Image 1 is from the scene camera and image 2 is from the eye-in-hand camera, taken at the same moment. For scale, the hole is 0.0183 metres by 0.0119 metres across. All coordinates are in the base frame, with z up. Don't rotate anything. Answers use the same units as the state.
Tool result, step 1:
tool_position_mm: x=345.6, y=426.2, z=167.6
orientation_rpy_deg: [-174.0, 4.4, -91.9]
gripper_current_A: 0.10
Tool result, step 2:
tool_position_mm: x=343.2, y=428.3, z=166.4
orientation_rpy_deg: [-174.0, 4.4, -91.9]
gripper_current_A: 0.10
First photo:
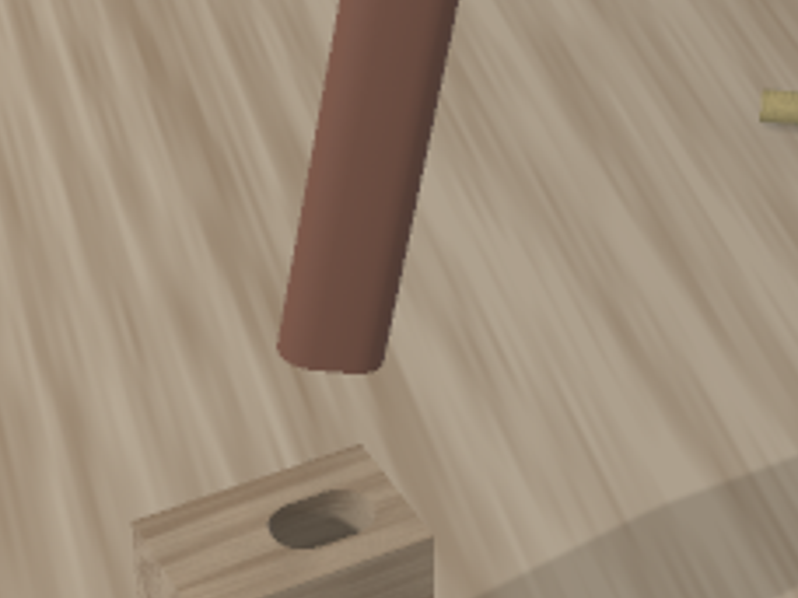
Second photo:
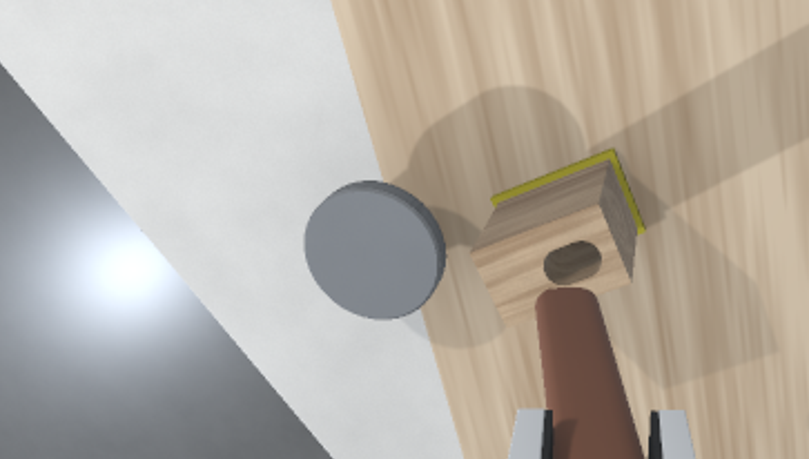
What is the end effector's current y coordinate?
428.3

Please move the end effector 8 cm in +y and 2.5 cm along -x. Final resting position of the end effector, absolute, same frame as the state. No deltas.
x=318.2, y=508.3, z=166.4

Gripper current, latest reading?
0.10 A
